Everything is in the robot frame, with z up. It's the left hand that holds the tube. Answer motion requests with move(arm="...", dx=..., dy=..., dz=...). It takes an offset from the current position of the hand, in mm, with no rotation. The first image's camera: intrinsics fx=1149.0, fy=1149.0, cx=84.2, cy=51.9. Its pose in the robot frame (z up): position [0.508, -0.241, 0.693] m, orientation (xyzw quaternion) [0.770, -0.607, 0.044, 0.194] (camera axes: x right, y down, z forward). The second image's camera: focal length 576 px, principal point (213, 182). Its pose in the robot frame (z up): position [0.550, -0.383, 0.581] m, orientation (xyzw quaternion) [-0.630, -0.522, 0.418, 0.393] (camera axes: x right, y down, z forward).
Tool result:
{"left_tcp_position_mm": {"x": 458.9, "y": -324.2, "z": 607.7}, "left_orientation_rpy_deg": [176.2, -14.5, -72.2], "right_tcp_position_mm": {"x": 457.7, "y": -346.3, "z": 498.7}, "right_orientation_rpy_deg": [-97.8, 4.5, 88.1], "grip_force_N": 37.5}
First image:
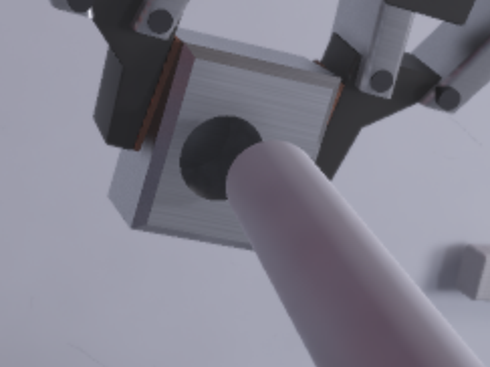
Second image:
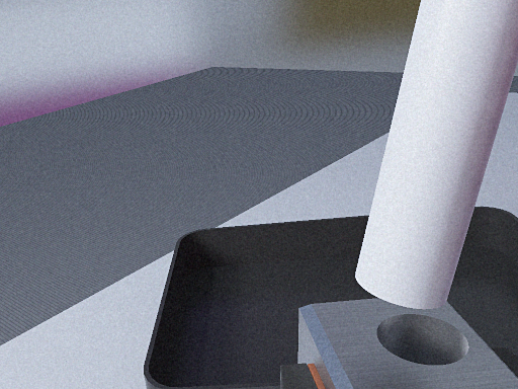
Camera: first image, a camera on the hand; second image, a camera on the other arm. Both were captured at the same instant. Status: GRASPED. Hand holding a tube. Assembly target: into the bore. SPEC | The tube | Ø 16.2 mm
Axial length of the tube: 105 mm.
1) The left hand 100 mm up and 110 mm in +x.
move(arm="left", dx=110.0, dy=0.0, dz=100.0)
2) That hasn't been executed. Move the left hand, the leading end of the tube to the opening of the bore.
move(arm="left", dx=0.0, dy=4.1, dz=-12.1)
